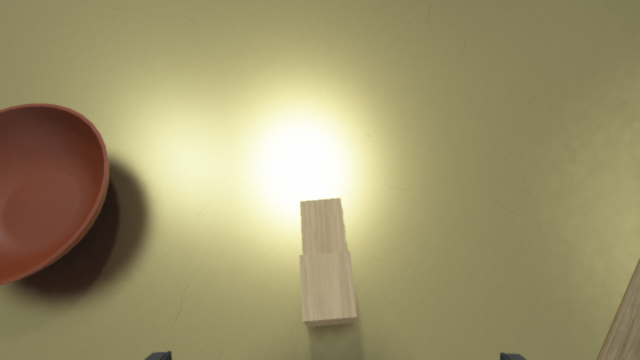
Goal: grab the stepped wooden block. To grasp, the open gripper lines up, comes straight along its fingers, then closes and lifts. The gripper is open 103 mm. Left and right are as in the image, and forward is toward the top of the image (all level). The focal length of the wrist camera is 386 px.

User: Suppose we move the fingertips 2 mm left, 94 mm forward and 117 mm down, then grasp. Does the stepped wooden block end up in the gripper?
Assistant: No
